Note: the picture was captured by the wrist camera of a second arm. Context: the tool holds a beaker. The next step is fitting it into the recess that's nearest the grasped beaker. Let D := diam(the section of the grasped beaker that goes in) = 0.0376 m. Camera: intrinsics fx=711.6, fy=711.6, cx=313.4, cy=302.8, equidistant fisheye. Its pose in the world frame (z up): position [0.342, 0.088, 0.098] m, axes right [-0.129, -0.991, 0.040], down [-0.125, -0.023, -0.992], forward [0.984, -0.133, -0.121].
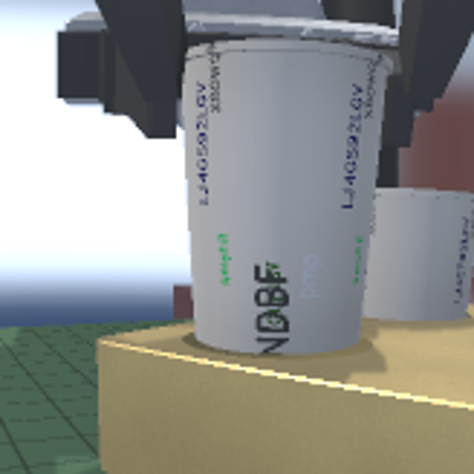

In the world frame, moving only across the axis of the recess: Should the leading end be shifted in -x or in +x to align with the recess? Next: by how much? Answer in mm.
Can't tell exactly from this view: somewhere between 10 mm -x and 5 mm +x. I'd look again from closer, or from another side.
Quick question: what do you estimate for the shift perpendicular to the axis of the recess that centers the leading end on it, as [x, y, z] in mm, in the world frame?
[-0.8, 0.0, 0.0]
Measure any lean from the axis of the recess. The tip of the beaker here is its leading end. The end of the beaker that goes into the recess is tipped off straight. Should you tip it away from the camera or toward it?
toward
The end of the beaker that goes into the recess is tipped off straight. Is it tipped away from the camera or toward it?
away
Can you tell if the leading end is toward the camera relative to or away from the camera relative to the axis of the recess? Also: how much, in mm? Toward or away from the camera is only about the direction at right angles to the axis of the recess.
Unclear from this view: somewhere between 13 mm toward and 3 mm away. A closer look or another angle would help.
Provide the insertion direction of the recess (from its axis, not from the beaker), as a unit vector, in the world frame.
[0.00, 0.00, -1.00]
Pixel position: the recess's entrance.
(277, 340)
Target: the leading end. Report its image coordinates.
(277, 335)
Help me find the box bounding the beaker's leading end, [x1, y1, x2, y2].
[195, 321, 359, 354]
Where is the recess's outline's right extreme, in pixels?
(372, 343)
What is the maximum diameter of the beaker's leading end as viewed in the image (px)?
163 px
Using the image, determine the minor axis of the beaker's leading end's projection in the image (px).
33 px
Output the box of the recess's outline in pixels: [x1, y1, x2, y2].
[182, 325, 372, 359]
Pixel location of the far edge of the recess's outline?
(278, 325)
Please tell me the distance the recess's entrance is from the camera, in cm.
16.3 cm
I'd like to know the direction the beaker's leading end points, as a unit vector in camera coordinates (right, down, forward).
[-0.03, 0.99, 0.15]
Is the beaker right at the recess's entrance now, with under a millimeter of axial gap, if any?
yes
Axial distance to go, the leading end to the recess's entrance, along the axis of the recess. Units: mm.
1 mm
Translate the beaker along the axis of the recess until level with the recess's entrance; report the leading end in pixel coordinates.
(277, 339)
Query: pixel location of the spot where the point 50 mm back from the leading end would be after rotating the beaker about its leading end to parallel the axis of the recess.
(285, 117)
